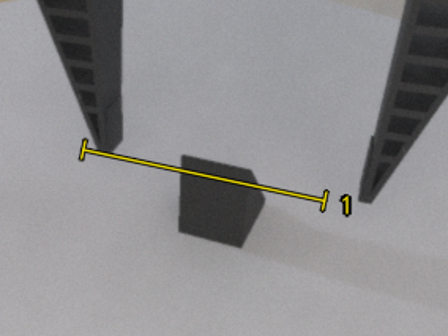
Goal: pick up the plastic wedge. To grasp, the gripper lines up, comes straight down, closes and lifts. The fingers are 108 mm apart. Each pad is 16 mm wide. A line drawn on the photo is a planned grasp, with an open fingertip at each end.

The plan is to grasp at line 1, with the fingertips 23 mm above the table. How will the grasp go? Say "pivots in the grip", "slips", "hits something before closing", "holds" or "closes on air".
holds
